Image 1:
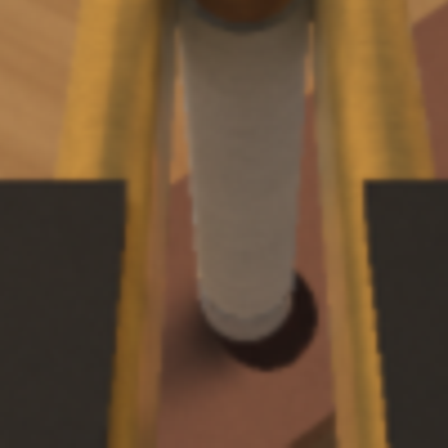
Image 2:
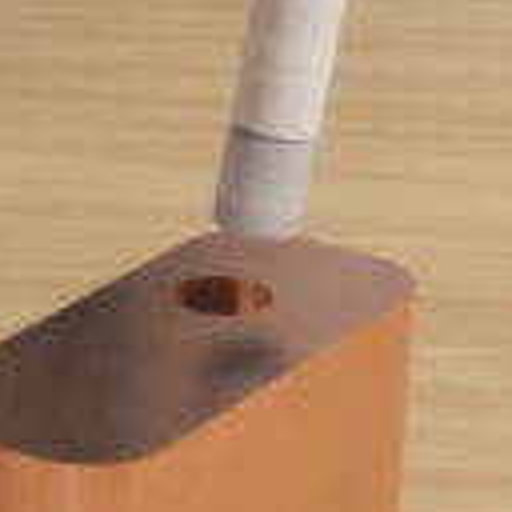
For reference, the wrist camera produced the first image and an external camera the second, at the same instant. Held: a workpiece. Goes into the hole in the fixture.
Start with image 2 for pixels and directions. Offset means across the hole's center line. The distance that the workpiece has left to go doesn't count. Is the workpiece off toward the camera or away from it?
away
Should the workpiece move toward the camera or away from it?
toward
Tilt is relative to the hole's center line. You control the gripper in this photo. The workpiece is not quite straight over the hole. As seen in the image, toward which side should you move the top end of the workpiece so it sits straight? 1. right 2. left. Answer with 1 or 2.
2
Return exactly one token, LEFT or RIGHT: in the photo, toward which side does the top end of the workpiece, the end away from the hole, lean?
RIGHT
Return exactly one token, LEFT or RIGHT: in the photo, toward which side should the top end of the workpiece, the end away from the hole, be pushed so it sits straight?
LEFT
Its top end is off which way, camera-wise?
Away from the camera.
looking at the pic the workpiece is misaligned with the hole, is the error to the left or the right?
to the right
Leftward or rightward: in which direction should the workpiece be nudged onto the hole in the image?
Leftward
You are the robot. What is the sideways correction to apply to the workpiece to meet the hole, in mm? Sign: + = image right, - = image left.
-2.8 mm
